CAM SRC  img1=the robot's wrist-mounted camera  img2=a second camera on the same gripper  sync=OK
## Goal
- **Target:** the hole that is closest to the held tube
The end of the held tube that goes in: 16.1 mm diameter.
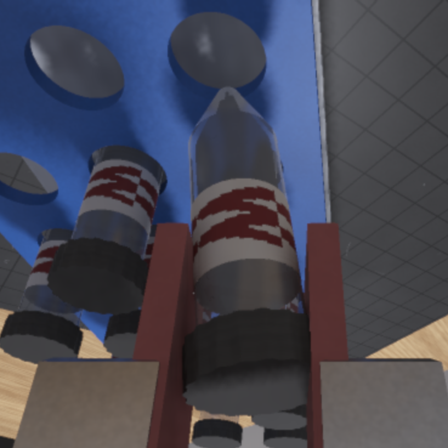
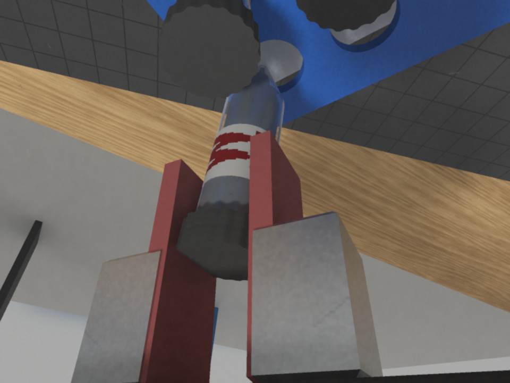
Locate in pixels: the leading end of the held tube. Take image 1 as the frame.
x=227, y=95

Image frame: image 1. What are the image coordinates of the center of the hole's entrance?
x=217, y=60

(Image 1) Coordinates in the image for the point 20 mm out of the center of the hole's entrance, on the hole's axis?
x=204, y=131

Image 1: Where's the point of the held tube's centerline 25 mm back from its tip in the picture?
x=237, y=190

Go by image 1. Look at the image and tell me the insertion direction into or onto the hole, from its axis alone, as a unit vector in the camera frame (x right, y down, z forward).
[0.04, -0.85, 0.52]

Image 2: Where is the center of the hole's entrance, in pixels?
x=273, y=68

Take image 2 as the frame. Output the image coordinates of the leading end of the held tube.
x=262, y=70

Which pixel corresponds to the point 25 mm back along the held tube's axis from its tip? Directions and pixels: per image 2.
x=249, y=132

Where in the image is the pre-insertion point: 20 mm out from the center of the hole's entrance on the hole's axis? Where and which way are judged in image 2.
x=276, y=110

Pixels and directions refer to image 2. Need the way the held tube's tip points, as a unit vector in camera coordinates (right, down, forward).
[0.14, -0.82, 0.55]

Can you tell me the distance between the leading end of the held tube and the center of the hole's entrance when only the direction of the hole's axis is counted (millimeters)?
5.1

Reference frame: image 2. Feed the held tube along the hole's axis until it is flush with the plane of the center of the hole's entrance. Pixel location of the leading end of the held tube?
x=261, y=61

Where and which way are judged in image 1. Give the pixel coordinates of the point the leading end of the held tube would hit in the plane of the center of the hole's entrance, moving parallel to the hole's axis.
x=230, y=78

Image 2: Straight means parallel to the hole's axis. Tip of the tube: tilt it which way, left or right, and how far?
9° to the left

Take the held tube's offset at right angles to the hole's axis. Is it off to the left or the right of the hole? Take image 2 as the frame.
left

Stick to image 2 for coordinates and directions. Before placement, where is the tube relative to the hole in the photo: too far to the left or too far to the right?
It's too far to the left.

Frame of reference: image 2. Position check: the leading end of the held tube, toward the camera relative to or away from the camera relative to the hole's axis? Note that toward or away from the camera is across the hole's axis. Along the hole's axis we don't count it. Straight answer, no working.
toward

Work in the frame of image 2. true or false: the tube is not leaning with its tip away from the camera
true

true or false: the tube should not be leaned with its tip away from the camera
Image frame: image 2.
false

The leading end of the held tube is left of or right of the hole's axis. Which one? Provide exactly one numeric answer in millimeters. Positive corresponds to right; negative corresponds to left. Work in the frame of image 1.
3.1

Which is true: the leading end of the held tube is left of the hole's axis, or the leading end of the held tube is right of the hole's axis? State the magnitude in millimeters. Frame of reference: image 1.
3.1 mm right
